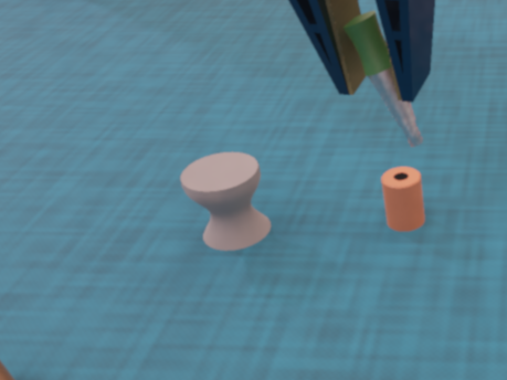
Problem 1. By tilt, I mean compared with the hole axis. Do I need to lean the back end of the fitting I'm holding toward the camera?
Yes.
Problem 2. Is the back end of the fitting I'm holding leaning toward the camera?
No.
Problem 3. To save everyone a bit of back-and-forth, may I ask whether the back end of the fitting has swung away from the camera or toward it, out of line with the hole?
Away
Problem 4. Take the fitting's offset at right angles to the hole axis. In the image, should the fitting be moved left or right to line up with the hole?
Left
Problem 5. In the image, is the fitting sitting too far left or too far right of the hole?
Right
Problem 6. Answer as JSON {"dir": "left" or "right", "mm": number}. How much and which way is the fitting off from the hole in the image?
{"dir": "right", "mm": 6}
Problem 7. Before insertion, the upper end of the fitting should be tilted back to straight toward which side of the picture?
Right
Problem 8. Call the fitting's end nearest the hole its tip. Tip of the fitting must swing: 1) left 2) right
1
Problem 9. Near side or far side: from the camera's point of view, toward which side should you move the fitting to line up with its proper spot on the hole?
Far side
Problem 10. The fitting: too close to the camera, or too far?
Too close
